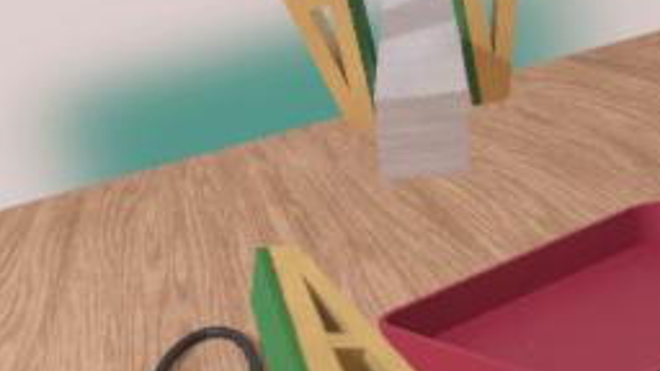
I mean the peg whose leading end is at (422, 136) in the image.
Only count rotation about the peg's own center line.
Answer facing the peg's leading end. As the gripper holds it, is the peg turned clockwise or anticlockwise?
Clockwise
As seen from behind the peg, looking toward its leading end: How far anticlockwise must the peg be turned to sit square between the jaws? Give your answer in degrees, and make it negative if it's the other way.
-7
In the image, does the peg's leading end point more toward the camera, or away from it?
Toward
